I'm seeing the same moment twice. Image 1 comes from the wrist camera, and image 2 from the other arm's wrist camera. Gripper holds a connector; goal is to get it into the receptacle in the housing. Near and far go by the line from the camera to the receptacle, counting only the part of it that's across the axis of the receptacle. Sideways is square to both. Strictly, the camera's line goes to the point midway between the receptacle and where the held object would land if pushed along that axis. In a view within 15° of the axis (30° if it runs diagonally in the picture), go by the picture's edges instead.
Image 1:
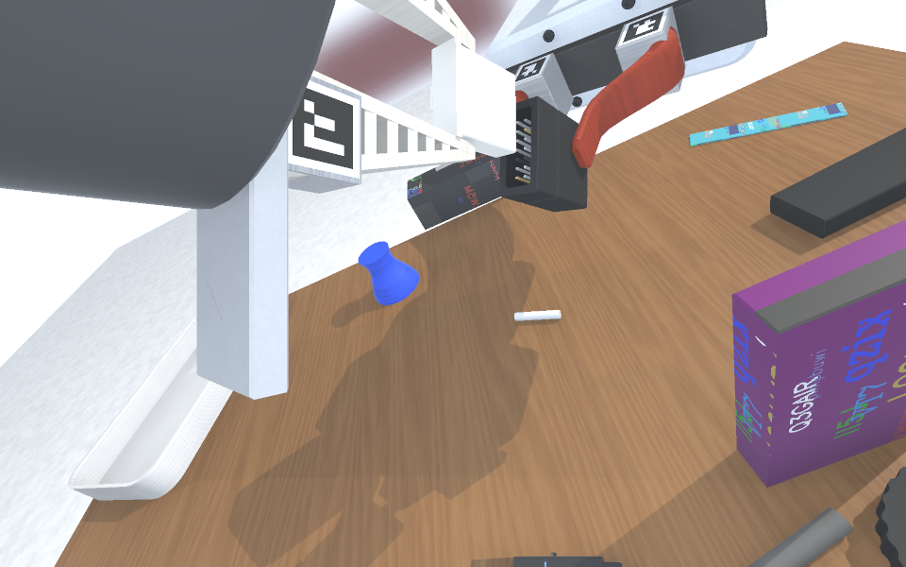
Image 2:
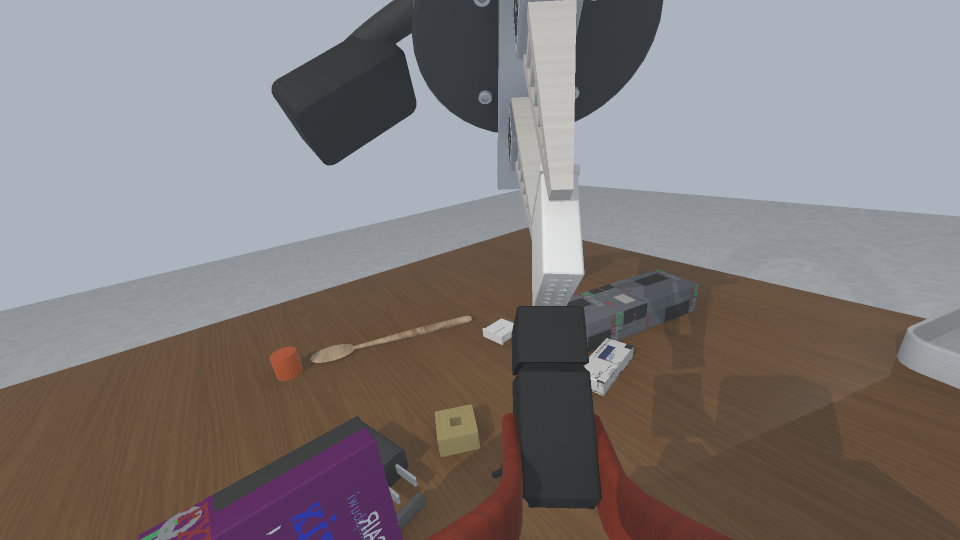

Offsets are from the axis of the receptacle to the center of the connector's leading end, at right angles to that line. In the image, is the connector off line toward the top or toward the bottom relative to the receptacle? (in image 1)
Toward the top
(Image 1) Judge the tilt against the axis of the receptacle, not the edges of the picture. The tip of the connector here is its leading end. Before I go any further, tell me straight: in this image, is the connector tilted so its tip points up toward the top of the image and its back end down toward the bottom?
Yes
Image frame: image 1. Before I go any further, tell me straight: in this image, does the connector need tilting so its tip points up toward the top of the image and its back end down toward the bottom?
No
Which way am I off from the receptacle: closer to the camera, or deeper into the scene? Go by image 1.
Deeper into the scene.
